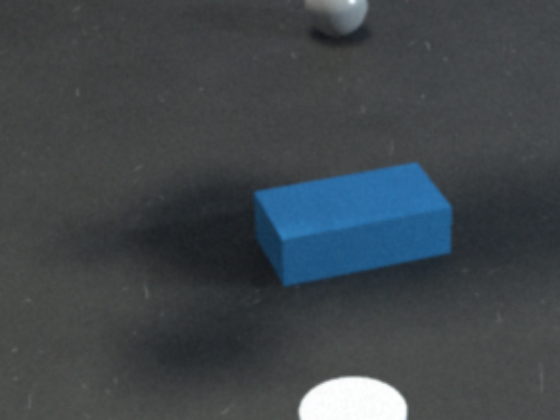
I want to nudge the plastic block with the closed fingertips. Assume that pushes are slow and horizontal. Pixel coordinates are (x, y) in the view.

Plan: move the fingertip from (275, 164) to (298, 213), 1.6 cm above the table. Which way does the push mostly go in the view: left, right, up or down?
down

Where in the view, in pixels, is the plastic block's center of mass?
(352, 222)

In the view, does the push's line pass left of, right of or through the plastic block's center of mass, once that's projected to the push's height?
Left of it

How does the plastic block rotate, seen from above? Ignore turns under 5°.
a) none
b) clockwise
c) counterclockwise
c
